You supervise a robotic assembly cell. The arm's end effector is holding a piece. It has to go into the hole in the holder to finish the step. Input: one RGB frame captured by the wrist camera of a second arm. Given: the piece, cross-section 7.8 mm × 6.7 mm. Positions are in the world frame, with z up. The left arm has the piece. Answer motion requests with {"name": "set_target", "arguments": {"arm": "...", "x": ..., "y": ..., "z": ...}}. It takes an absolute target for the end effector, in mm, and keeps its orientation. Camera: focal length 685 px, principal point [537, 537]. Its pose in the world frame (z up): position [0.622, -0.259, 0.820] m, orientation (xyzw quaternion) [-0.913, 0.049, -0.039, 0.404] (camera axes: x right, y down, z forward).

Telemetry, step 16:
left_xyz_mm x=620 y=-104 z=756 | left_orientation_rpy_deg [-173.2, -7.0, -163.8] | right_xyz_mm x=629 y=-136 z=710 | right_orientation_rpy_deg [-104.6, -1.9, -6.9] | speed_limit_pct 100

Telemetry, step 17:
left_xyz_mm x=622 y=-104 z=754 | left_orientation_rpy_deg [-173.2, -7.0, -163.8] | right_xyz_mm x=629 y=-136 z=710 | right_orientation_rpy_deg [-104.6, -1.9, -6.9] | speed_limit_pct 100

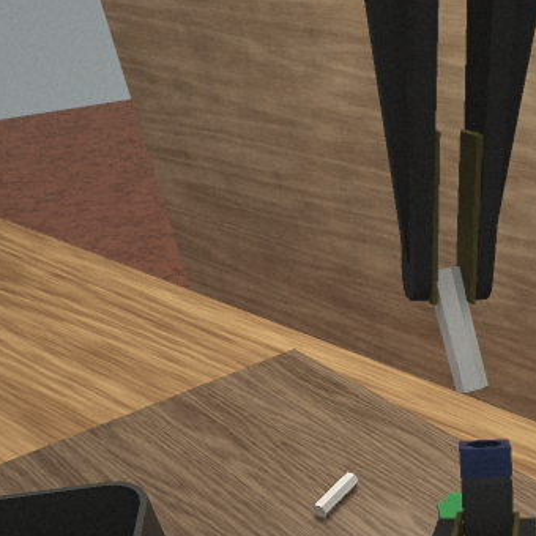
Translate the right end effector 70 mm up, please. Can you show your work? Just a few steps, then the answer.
Now at x=629 y=-136 z=710
Move by x=0 y=0 z=70
x: 629 + 0 = 629
y: -136 + 0 = -136
z: 710 + 70 = 780
So: {"name": "set_target", "arguments": {"arm": "right", "x": 629, "y": -136, "z": 780}}
